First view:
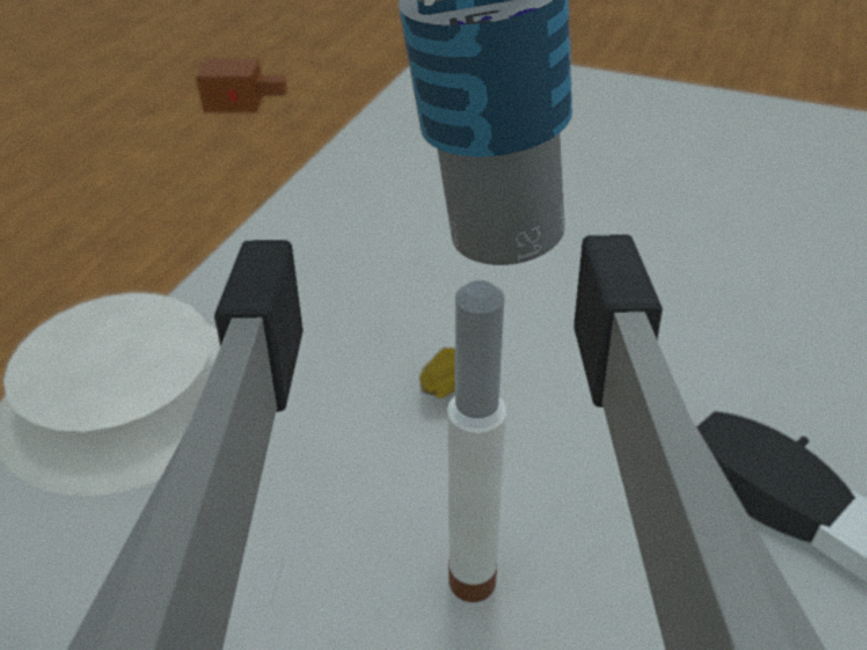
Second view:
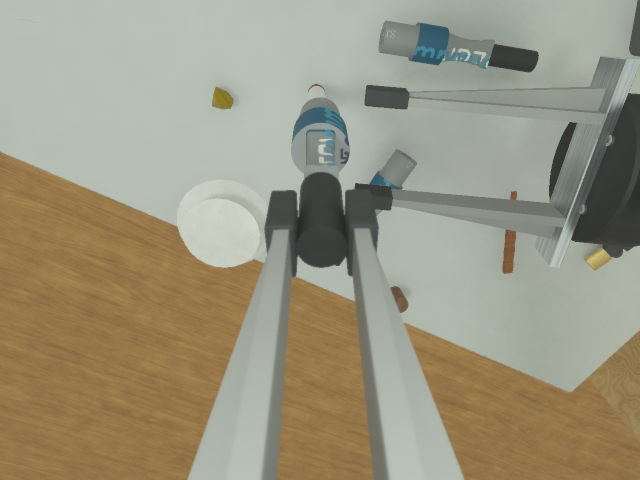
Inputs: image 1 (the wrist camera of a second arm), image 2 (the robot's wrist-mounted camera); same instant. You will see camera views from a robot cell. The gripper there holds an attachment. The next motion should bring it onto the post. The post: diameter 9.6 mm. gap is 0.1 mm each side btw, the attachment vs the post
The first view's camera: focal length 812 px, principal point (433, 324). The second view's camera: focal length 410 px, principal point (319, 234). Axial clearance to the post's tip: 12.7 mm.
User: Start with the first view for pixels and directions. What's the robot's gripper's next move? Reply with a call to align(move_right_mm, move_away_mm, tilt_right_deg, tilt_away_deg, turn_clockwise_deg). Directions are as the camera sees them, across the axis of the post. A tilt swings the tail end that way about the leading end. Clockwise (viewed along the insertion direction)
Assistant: align(-4.7, -1.0, 8, 0, 0)

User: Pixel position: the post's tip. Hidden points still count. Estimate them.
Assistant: (480, 289)

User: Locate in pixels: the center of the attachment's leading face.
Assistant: (507, 231)

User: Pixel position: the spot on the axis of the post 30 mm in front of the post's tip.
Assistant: (483, 149)

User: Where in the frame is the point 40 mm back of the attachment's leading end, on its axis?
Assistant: (484, 11)

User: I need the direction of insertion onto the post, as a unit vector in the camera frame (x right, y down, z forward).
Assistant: [0.02, 0.75, 0.66]

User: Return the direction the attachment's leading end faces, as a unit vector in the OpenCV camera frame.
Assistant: [0.15, 0.75, 0.65]

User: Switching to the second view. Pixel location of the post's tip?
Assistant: (319, 121)

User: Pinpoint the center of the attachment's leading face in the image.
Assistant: (319, 117)

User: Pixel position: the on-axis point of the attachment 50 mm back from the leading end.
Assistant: (320, 158)

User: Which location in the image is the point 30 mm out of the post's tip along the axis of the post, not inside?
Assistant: (321, 135)

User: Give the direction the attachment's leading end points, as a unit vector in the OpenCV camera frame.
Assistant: [0.00, -0.57, 0.82]

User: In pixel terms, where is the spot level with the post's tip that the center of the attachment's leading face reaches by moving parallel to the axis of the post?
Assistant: (319, 112)

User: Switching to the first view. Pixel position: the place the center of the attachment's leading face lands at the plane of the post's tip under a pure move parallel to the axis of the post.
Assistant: (504, 286)
